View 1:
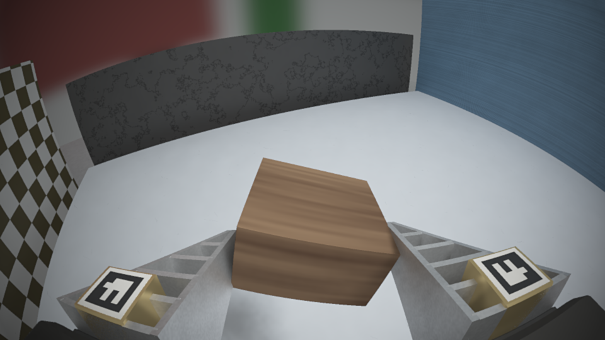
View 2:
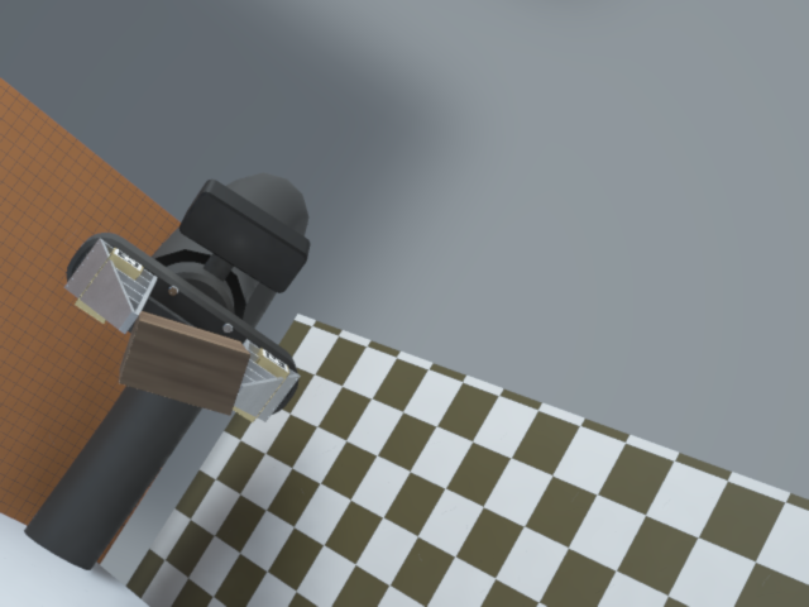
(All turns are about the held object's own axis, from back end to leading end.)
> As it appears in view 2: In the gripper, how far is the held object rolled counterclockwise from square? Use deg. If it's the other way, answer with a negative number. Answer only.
17
